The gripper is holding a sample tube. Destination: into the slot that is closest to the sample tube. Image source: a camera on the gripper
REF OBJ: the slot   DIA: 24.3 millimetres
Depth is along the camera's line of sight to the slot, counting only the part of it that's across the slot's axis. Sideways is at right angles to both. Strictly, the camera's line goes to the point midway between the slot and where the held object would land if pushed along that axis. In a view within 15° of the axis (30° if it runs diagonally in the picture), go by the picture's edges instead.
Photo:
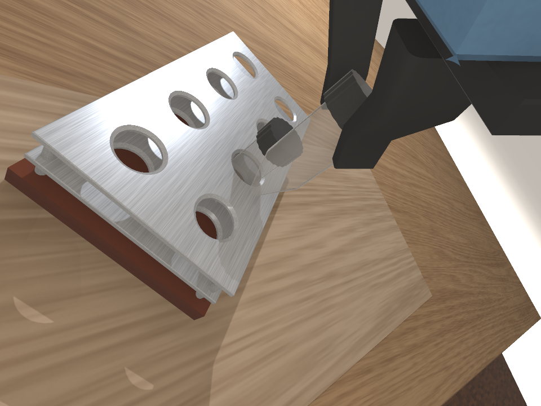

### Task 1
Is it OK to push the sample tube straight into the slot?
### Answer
Not yet. Tilt the sample tube's tail end 5° towards the camera, pivoting on its leading end. Then guide it straight in.
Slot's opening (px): (217, 217)
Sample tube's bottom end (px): (254, 191)
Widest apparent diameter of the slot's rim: 46 px
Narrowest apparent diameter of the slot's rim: 34 px
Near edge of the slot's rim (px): (202, 227)
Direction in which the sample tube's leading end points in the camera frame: [-0.69, 0.50, 0.53]
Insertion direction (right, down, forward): [-0.66, 0.44, 0.61]
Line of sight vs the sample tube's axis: 57°
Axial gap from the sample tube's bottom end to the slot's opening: 3.01 cm
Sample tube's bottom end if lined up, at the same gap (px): (253, 191)
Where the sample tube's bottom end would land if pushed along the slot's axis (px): (218, 216)
